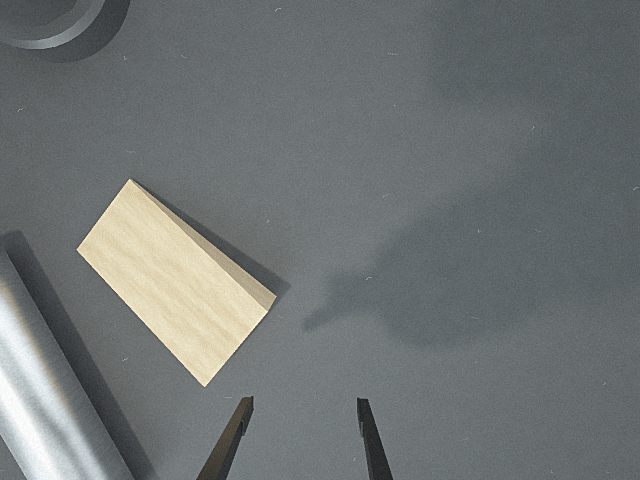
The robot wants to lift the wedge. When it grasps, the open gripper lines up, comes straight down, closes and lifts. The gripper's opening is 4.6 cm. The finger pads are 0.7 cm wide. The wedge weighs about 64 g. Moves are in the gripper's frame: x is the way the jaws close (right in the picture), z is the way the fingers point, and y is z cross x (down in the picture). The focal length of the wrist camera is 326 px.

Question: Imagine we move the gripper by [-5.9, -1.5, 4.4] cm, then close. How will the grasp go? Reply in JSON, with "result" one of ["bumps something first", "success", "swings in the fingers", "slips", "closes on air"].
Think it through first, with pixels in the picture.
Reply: Open fingertips: [169, 331] and [248, 332]
Their height above the table: 1.9 cm
Way in: a finger hits the wedge at [245, 334].
Answer: {"result": "bumps something first"}

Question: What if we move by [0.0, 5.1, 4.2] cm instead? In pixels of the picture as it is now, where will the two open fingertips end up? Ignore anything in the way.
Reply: [272, 441] and [350, 442]

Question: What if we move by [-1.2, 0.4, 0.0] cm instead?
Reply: [227, 411] and [329, 413]
